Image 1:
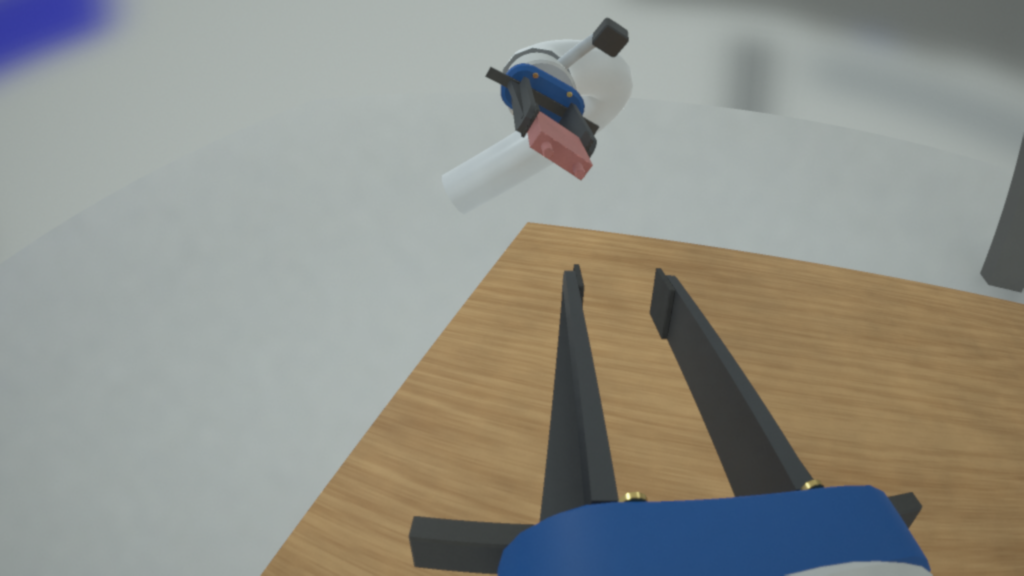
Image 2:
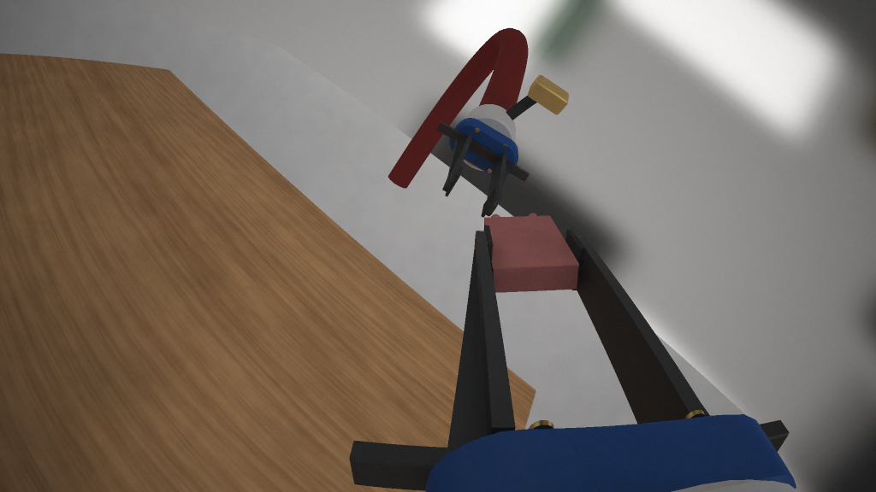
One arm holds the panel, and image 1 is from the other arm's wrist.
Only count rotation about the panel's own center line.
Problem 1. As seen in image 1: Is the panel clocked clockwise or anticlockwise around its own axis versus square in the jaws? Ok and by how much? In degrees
clockwise, 5°
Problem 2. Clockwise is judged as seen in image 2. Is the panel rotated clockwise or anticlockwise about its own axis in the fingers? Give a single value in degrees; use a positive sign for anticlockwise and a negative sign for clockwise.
5
